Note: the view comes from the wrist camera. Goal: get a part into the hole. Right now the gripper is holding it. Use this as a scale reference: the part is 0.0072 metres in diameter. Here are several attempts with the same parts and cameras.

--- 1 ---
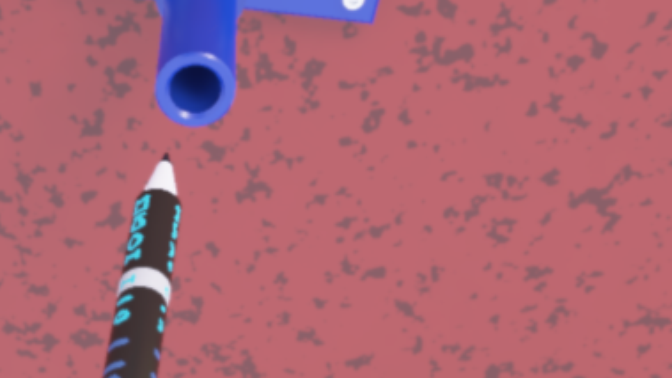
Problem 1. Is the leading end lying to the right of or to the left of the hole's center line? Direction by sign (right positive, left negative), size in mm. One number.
-4

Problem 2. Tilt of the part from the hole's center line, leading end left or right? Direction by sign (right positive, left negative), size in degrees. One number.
+3

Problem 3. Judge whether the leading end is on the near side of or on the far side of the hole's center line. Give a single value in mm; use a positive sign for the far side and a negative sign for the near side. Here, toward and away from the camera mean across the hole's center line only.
+2
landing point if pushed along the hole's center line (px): [171, 99]
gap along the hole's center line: 17 mm

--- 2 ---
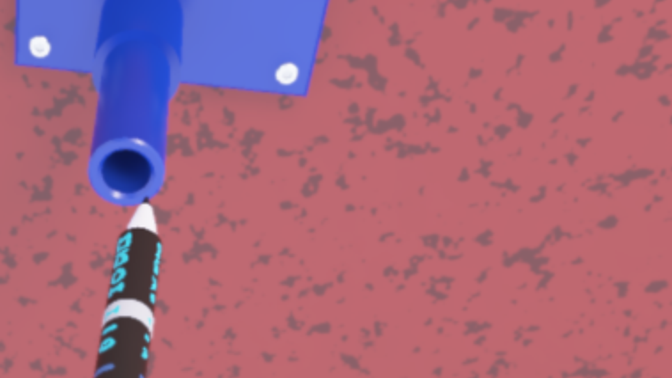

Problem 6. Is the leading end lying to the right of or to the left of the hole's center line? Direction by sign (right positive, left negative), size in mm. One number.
+4

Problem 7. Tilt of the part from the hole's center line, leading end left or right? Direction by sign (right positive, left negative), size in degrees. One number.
+2

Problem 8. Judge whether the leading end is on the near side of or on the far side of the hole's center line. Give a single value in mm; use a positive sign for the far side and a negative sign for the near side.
-4
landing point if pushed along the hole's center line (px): [149, 157]
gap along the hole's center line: 13 mm

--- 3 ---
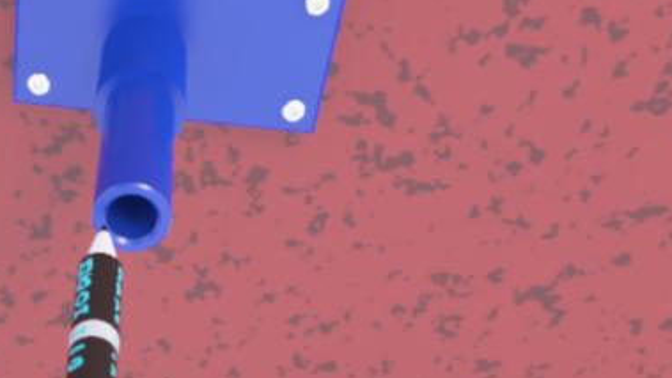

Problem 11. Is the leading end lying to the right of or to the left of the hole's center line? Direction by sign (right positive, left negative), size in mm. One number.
-4

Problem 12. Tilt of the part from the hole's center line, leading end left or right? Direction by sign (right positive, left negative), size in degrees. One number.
-1

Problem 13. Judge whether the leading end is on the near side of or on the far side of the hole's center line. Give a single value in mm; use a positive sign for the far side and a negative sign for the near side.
+2
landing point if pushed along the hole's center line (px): [104, 225]
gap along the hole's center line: 0 mm

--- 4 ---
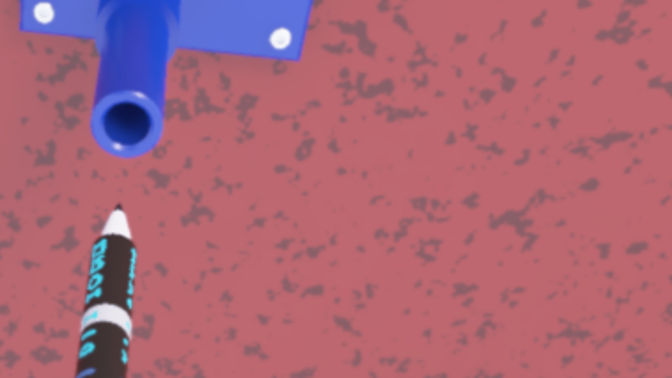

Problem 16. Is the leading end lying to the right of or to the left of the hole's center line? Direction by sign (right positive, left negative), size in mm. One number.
0

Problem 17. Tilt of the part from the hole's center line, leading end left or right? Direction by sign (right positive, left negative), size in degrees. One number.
0

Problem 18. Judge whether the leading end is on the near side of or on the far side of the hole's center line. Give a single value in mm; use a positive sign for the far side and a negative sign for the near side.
-2
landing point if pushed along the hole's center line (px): [128, 116]
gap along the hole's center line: 29 mm

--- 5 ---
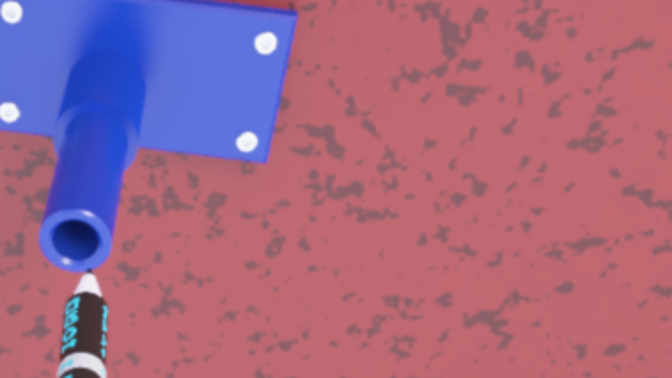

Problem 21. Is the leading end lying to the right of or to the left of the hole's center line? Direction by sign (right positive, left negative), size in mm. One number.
+3

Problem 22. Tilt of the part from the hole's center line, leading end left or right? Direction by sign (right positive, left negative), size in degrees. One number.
-3

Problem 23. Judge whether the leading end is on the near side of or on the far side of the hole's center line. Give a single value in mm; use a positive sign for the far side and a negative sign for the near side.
-2
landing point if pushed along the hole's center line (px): [95, 234]
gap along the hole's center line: 11 mm

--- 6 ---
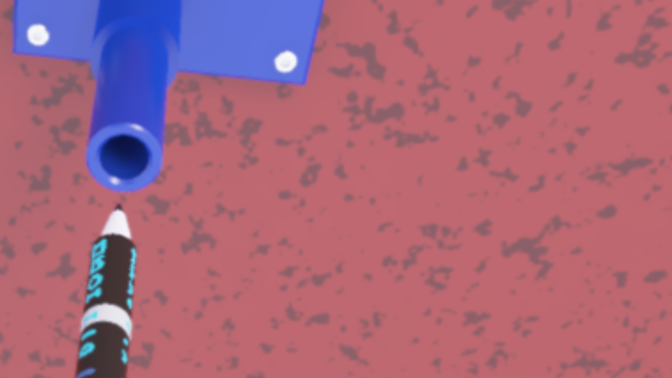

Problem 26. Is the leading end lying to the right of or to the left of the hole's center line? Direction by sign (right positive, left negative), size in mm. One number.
0

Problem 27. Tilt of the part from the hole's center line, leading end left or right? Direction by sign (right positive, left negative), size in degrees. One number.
0

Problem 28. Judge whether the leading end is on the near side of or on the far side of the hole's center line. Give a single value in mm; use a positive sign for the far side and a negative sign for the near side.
0
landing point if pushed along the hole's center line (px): [123, 159]
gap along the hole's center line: 14 mm

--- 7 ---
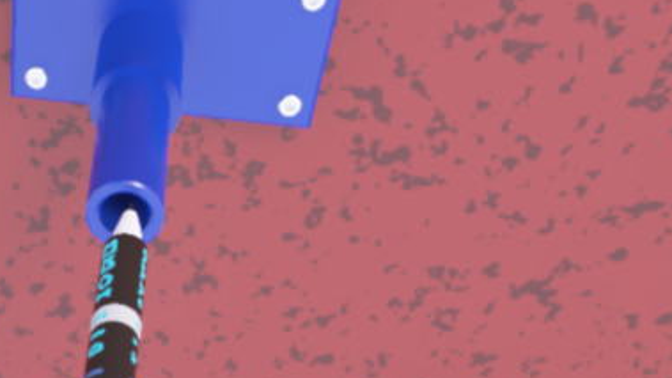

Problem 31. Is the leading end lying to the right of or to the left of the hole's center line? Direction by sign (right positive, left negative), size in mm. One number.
+1

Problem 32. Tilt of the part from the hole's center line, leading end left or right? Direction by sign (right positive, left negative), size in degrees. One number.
+1

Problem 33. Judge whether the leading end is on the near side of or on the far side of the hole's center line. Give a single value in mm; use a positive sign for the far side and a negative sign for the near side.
-4
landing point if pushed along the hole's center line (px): [131, 199]
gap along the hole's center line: 2 mm

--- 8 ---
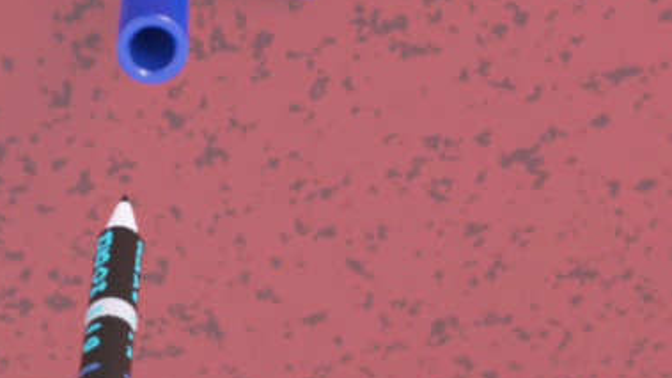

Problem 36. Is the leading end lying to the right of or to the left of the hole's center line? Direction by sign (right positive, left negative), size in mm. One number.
-3

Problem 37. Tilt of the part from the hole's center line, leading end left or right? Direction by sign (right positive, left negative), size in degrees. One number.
+1

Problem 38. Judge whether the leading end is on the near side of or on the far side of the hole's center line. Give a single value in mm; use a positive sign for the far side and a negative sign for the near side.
+4
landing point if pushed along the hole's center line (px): [134, 71]
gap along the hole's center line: 41 mm
